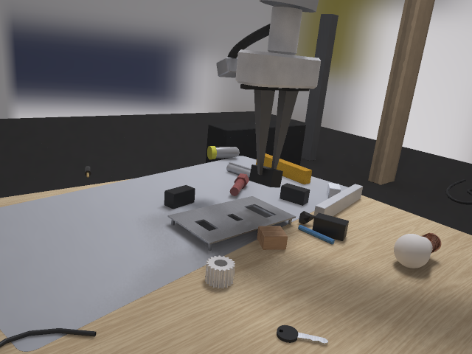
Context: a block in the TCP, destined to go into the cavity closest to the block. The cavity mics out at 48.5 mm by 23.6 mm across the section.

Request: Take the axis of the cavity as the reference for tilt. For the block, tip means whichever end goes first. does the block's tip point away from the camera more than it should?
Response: no
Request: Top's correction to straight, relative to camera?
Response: 11° toward the camera.
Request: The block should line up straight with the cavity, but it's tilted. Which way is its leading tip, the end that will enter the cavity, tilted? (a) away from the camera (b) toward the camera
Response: b
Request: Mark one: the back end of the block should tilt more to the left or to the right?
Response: left
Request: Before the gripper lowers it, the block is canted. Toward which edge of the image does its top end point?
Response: Right
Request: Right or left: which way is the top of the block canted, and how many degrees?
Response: Right, 3 degrees
